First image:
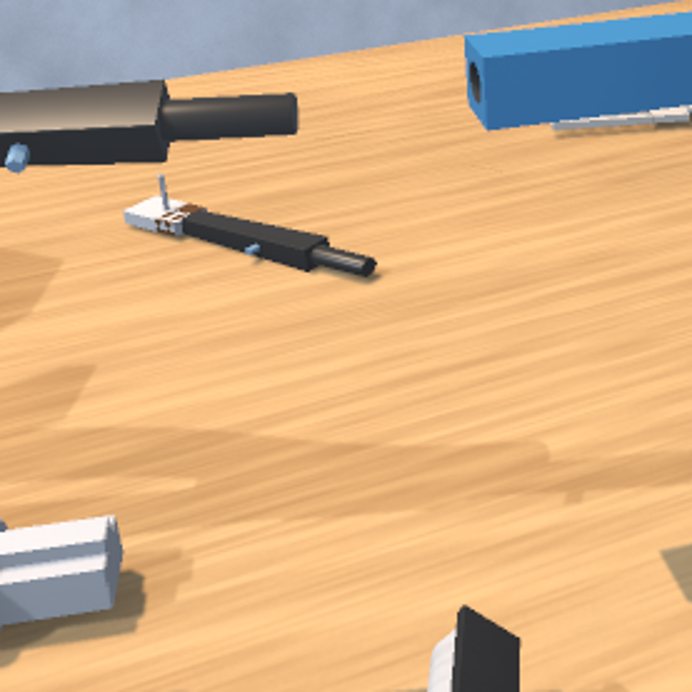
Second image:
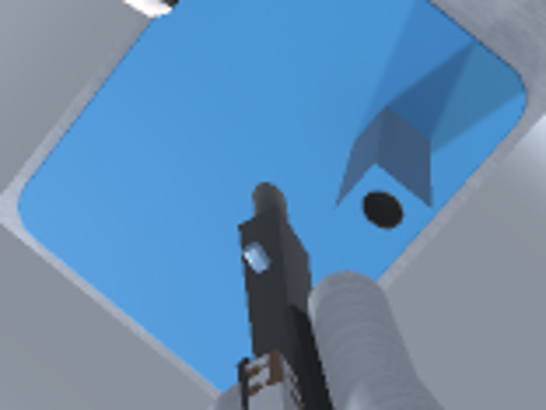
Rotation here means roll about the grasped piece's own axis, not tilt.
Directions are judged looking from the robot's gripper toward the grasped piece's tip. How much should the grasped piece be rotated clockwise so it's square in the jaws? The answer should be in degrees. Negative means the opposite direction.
-21

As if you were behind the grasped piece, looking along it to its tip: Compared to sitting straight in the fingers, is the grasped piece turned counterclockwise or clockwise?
Clockwise
